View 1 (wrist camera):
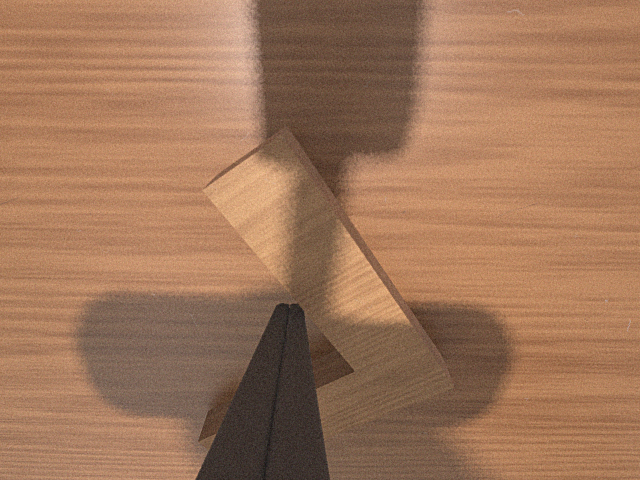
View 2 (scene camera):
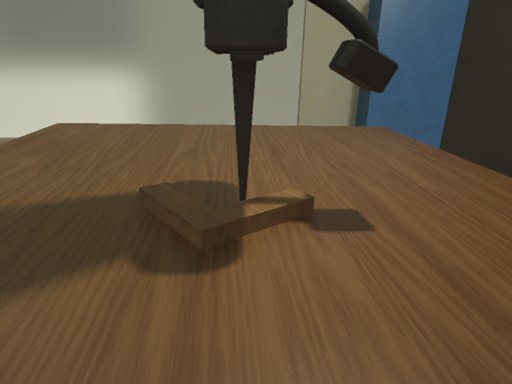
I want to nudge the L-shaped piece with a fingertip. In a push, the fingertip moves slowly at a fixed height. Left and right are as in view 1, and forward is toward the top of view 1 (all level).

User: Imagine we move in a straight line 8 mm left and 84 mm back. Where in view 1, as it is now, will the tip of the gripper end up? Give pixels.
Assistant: [280, 446]

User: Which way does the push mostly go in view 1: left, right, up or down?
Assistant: down

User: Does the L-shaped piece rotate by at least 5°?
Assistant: Yes.
